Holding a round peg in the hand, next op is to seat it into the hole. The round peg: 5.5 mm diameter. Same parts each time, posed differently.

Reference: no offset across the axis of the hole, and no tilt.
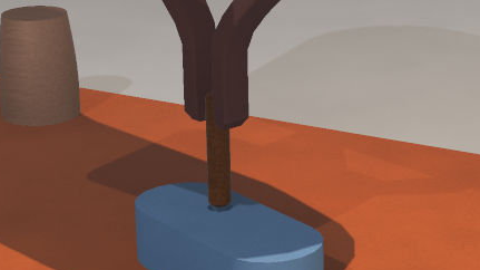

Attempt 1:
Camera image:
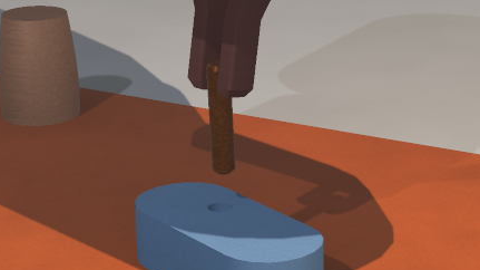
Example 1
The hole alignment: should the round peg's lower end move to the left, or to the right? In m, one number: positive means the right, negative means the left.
-0.0012

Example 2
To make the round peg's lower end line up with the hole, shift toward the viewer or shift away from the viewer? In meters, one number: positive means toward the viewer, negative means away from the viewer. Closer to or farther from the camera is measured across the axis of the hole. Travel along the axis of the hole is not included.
0.0003

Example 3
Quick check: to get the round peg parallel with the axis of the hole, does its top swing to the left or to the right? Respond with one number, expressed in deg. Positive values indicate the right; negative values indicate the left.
1.5

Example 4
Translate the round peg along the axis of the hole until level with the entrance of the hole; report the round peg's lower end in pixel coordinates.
(225, 206)

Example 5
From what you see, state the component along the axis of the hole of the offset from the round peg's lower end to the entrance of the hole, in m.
0.0090 m

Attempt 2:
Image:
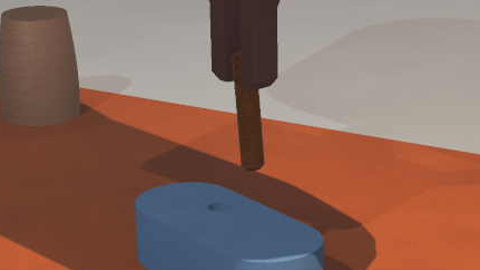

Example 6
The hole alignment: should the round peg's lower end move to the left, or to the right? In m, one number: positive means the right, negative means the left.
-0.0080

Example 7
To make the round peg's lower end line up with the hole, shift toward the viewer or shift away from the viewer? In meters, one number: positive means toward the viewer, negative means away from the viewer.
-0.0050

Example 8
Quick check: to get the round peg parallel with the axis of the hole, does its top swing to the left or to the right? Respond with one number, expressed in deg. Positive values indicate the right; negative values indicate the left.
3.3

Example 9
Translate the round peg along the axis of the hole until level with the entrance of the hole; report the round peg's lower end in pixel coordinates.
(254, 213)

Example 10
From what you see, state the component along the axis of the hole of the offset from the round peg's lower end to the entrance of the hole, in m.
0.0114 m

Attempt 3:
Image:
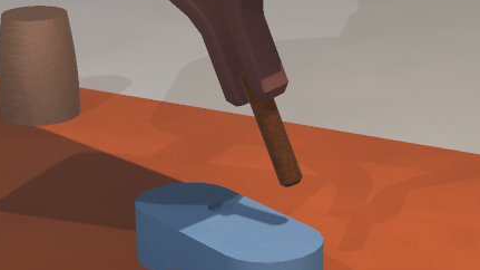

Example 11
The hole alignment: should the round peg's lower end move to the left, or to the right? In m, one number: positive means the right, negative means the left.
-0.0170

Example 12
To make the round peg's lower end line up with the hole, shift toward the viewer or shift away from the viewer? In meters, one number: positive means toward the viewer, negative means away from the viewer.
-0.0142

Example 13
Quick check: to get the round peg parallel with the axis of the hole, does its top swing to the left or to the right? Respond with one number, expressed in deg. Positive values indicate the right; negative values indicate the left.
19.1

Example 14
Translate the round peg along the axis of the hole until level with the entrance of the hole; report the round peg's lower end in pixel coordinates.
(293, 228)

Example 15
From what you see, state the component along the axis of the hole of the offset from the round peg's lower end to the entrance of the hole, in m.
0.0108 m
